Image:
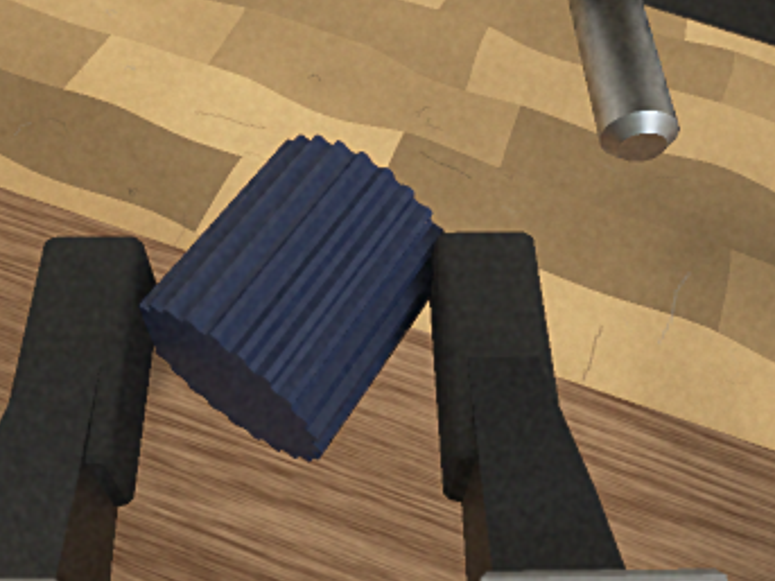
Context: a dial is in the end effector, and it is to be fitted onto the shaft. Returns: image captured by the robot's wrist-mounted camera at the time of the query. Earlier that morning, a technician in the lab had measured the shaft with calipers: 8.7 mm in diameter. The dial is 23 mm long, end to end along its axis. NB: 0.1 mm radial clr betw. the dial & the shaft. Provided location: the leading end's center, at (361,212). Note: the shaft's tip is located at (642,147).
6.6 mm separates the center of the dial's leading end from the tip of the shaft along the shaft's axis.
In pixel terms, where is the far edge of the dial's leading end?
(374,266)
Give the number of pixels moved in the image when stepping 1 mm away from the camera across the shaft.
5.3
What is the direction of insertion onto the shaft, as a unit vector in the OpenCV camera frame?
[-0.01, -0.78, 0.62]
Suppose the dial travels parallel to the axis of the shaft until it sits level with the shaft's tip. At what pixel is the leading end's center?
(360,162)
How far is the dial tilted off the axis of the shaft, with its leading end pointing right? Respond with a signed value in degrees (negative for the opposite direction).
34.4
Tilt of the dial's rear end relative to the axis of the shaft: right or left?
left
